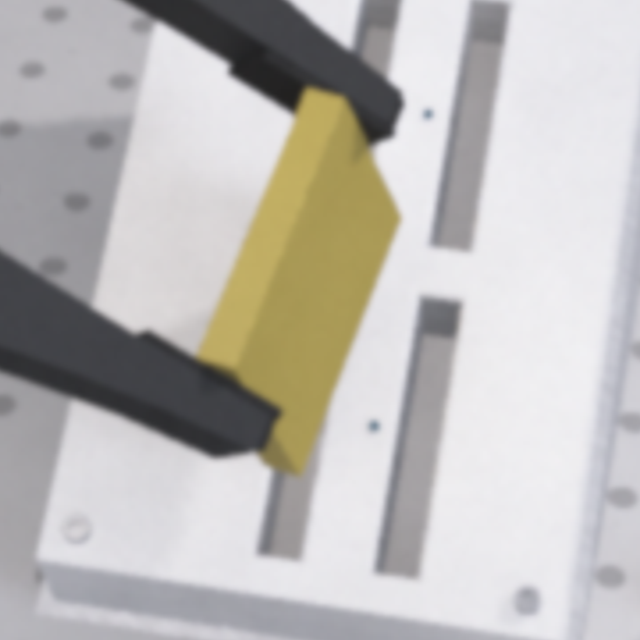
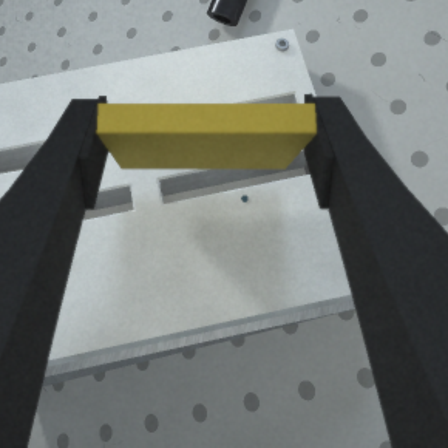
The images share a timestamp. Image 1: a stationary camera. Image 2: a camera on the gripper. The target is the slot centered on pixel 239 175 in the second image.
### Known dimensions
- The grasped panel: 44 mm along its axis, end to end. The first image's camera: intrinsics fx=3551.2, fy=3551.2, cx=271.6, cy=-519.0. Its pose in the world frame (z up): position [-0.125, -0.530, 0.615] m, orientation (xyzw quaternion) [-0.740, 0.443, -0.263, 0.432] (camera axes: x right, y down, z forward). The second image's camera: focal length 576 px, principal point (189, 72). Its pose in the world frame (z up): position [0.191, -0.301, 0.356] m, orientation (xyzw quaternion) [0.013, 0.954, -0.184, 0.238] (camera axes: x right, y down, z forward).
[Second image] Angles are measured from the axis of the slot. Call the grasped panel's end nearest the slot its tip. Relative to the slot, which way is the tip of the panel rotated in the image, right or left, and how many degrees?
Left, 2 degrees
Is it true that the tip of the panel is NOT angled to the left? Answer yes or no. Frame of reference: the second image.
no
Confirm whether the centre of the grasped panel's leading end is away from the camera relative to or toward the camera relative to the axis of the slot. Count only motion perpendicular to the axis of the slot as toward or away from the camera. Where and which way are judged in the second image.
away
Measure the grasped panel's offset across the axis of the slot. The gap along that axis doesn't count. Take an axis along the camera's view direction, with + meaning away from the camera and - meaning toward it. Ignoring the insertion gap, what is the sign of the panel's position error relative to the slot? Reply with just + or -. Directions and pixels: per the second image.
+
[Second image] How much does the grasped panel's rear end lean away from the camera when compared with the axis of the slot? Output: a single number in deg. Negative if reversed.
-9
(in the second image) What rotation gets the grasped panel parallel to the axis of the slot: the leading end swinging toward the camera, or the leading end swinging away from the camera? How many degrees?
9° toward
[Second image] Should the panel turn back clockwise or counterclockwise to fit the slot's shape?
counterclockwise
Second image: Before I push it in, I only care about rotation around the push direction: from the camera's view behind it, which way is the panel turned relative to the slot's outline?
Clockwise
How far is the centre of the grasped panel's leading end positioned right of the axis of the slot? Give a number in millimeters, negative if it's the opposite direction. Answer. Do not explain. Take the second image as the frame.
-10.6
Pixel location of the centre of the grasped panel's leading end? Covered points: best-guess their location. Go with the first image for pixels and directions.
(335, 340)
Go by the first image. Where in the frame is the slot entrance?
(302, 415)
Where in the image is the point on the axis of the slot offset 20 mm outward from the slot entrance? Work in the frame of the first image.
(293, 369)
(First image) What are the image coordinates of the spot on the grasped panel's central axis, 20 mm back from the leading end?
(306, 289)
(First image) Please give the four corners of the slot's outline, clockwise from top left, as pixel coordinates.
(306, 277), (349, 284), (299, 560), (254, 553)
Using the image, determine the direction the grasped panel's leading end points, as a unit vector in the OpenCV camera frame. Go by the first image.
[0.24, 0.59, 0.77]
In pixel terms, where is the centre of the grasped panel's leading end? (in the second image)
(203, 157)
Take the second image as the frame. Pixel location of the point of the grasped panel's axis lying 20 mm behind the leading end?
(204, 142)
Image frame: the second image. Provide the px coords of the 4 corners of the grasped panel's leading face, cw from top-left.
(122, 145), (284, 145), (285, 169), (121, 168)
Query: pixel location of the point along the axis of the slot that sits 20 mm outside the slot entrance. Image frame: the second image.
(242, 151)
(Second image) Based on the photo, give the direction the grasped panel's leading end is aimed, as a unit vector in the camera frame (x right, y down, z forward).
[0.00, 0.33, 0.94]
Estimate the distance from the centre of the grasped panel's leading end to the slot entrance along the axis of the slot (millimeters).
9.6
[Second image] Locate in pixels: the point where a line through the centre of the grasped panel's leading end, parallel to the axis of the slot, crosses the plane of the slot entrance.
(203, 168)
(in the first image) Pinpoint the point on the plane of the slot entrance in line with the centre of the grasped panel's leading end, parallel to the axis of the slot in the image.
(339, 362)
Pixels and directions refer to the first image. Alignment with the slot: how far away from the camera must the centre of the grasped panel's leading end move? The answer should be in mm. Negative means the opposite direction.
-7.7
